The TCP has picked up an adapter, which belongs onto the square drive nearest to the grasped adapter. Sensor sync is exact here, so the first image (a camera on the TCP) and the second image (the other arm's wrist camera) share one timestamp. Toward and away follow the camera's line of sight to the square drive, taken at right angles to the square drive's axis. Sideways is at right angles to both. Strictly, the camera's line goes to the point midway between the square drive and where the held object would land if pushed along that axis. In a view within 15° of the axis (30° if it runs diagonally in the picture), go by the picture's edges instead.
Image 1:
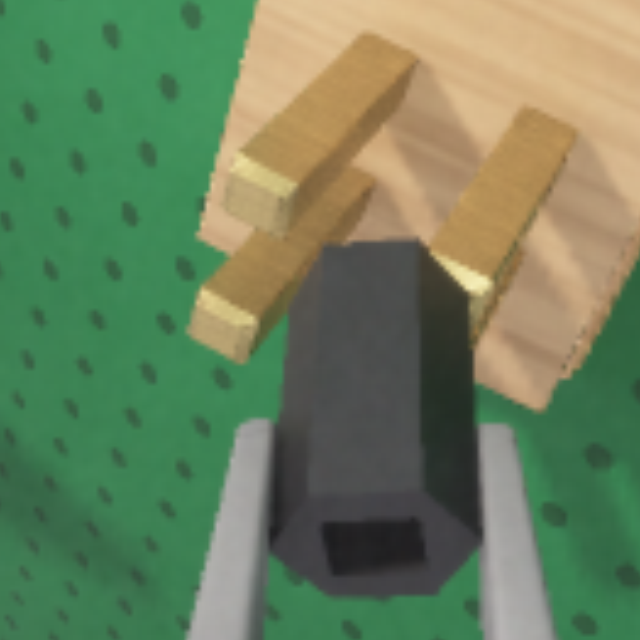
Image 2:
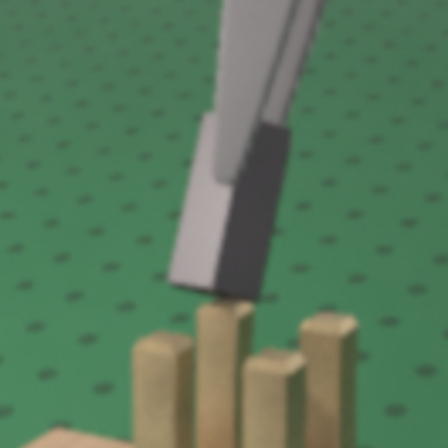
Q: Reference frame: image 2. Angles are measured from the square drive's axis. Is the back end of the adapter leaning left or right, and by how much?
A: Right, 12°
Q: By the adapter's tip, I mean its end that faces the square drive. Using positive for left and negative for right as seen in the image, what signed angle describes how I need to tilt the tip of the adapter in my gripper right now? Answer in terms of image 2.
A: -12°
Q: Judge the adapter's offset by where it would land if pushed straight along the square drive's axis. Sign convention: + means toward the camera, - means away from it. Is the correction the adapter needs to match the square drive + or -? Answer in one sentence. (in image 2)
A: The correction is -.
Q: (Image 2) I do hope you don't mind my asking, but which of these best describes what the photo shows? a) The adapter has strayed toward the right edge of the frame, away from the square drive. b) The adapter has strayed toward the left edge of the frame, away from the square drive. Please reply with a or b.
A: b
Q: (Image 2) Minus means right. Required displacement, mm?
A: -2.4 mm
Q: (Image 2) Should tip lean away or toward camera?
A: away
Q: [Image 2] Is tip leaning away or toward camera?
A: toward
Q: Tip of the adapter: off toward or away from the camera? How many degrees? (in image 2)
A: Toward, 21°
